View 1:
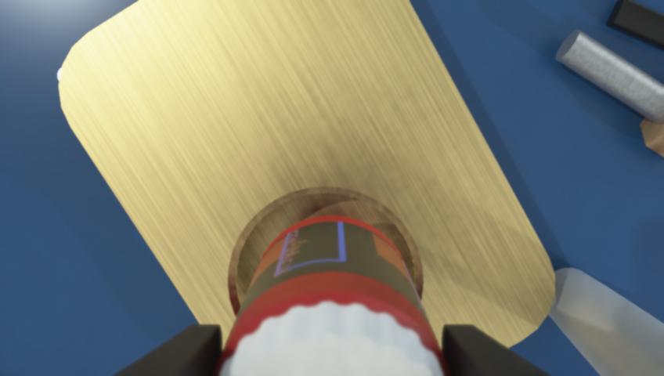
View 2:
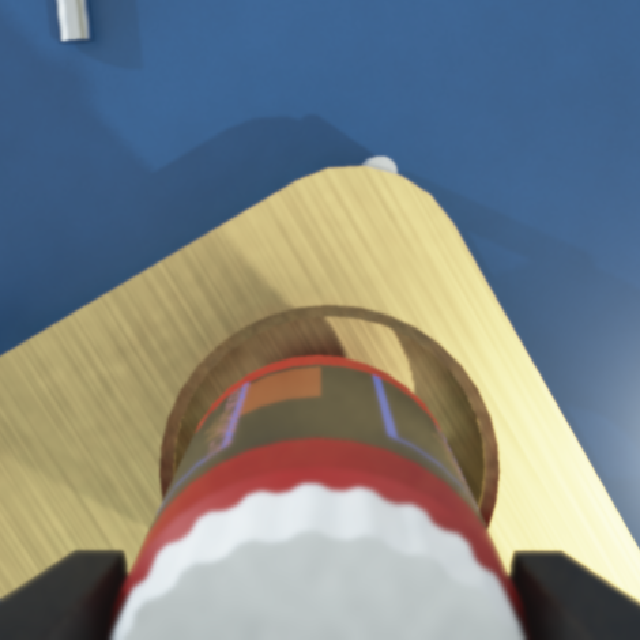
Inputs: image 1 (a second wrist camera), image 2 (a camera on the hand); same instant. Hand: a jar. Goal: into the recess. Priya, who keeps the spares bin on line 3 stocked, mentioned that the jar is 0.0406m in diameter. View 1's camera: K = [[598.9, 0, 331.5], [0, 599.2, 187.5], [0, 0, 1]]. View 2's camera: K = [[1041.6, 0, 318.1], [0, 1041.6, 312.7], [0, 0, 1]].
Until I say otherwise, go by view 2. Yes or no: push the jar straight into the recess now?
Yes. It's lined up and straight, so push it straight in.
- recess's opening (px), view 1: (325, 283)
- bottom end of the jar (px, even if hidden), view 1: (331, 289)
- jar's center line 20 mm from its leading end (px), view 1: (331, 317)
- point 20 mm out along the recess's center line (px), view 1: (324, 309)
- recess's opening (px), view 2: (329, 473)
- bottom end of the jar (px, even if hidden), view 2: (318, 485)
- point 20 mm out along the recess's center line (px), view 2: (331, 516)
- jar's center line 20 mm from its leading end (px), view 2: (318, 530)
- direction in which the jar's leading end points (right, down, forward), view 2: [0.00, -0.14, 0.99]
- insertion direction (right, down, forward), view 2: [0.00, -0.14, 0.99]
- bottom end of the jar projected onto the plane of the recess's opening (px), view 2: (318, 474)
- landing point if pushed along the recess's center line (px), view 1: (331, 282)
